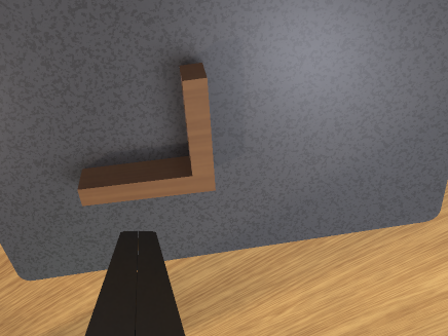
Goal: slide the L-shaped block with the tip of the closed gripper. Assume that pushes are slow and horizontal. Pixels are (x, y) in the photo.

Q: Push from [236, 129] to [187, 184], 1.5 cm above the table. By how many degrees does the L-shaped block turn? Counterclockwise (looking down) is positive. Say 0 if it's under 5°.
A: -15
